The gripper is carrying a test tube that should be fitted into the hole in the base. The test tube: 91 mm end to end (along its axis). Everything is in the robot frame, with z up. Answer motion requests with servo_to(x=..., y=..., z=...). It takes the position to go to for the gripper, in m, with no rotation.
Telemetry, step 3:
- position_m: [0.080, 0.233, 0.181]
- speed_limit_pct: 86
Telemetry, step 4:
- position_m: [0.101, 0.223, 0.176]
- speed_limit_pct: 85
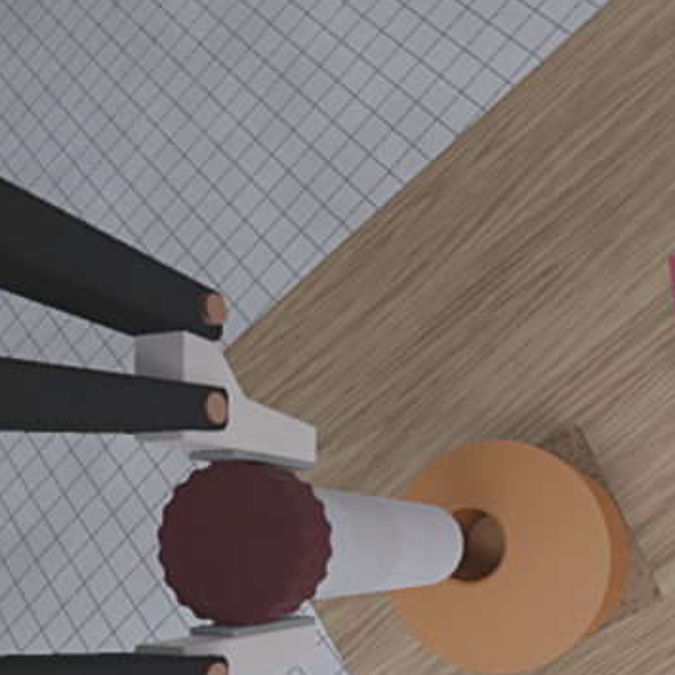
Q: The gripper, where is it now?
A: [0.101, 0.223, 0.176]
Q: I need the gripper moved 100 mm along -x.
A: servo_to(x=0.001, y=0.223, z=0.176)
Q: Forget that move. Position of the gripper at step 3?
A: [0.080, 0.233, 0.181]
